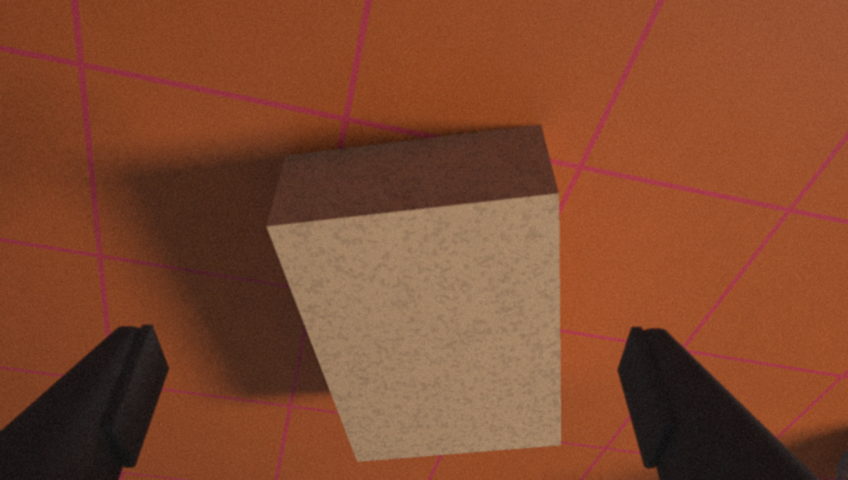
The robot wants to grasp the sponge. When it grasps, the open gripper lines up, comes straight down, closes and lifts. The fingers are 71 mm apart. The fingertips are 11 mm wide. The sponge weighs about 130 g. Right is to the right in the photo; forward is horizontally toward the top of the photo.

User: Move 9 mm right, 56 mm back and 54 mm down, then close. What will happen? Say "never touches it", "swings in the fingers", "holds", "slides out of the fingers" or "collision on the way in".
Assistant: holds

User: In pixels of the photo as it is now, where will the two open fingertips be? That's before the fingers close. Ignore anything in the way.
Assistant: (306, 324) and (569, 325)

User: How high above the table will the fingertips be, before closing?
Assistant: 16 mm

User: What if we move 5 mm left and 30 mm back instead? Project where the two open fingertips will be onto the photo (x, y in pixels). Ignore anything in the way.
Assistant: (177, 451) and (565, 451)

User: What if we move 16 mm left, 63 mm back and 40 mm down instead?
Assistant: (208, 383) and (481, 384)

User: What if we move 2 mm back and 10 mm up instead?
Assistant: (147, 407) and (634, 409)

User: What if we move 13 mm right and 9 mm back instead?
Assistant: (257, 380) and (693, 381)

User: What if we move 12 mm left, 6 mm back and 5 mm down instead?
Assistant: (104, 346) and (535, 348)

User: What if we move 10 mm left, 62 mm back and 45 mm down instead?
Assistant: (232, 364) and (499, 365)
